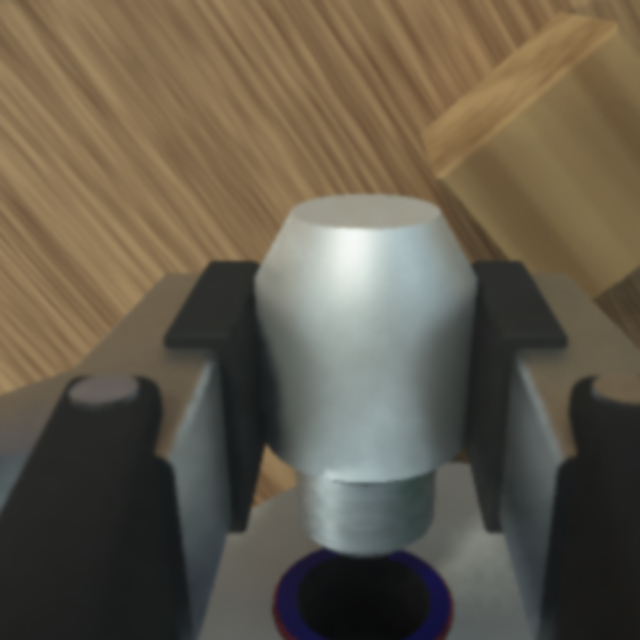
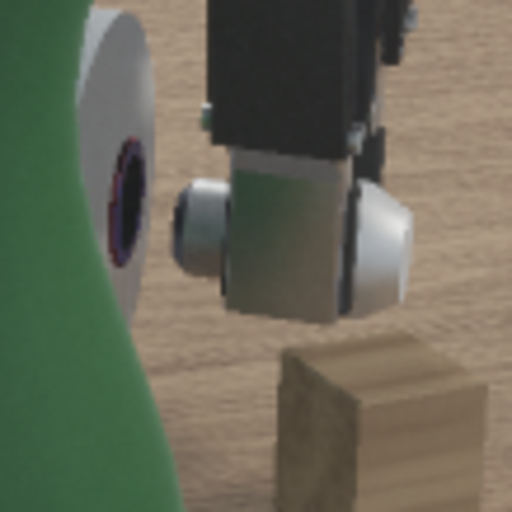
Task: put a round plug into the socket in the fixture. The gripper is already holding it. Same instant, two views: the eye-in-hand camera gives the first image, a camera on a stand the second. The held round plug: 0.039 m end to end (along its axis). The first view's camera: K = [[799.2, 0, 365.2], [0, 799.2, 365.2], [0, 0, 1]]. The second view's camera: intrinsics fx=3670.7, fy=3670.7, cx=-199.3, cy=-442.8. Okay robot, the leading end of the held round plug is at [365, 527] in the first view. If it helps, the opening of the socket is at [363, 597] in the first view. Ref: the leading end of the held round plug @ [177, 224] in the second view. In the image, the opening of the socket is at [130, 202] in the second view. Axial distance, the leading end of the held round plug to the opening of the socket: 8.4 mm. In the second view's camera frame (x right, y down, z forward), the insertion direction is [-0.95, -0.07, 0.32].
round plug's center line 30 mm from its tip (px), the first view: [365, 295]
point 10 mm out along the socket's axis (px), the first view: [366, 531]
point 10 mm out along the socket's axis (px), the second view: [187, 210]
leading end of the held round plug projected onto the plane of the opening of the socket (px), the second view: [129, 218]
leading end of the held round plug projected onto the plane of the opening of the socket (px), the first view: [363, 581]

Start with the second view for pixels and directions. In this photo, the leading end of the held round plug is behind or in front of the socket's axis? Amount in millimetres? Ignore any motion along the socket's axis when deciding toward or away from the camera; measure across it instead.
behind, 1 mm

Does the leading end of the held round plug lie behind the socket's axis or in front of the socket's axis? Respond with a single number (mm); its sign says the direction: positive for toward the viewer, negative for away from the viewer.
-1

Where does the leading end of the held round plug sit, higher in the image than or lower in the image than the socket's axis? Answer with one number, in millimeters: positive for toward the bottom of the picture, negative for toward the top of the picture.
+3

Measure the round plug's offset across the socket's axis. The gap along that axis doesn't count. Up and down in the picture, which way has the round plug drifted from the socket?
Down

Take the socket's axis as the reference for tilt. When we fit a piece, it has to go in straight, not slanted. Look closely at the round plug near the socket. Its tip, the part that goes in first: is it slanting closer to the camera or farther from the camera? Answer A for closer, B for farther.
A
